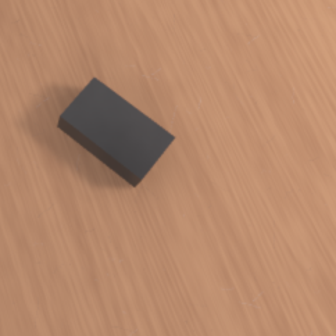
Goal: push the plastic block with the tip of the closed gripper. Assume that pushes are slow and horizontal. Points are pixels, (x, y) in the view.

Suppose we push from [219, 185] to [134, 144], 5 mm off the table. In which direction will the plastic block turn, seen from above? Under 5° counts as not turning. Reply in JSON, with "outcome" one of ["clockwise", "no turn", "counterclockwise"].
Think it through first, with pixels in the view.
In the view, it goes mostly left.
The center of mass is at [114, 131].
The push's line passes through the center of mass.
Pushing left, through the center of mass, slides it with almost no turn.
Answer: {"outcome": "no turn"}
